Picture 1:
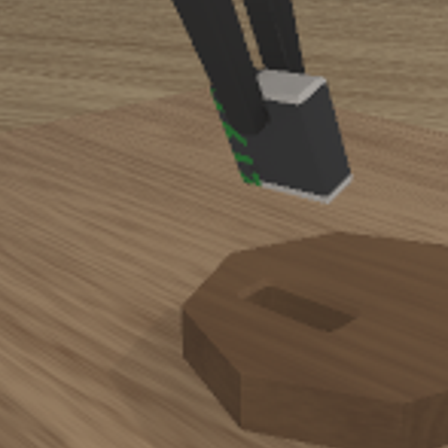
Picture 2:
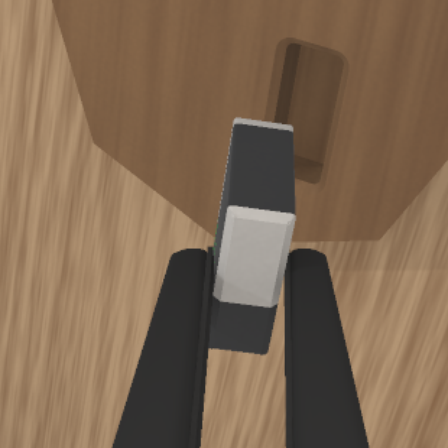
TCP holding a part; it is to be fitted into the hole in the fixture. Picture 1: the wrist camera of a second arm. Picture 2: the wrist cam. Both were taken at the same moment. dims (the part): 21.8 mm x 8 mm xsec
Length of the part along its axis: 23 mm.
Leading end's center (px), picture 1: (297, 184)
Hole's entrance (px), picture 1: (297, 303)
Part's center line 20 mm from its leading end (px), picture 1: (269, 94)
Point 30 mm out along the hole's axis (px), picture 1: (300, 164)
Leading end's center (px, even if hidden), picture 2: (252, 185)
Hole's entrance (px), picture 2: (301, 118)
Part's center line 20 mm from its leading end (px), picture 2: (248, 273)
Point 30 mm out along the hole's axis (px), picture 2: (226, 197)
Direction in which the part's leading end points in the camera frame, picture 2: [0.00, -0.52, 0.85]
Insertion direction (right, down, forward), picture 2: [0.36, -0.40, 0.84]
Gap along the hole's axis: 27.0 mm
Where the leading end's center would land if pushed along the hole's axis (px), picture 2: (315, 115)
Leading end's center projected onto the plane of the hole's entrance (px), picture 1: (295, 308)
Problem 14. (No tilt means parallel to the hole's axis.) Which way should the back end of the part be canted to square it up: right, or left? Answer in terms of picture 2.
It should be canted left.
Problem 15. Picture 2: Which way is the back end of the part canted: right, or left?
It's canted right.
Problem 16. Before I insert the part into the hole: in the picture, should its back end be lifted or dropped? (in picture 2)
Lifted
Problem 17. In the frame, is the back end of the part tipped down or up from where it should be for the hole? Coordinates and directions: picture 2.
down
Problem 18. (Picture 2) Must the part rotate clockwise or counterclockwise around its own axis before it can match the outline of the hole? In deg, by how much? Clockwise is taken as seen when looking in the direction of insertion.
Counterclockwise, 1°
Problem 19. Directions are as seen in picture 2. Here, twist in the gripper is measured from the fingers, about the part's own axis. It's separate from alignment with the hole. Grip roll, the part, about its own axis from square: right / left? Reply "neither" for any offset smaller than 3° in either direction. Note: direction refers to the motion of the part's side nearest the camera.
Right
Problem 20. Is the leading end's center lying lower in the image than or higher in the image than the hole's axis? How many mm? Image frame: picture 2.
Higher, 0.9 mm
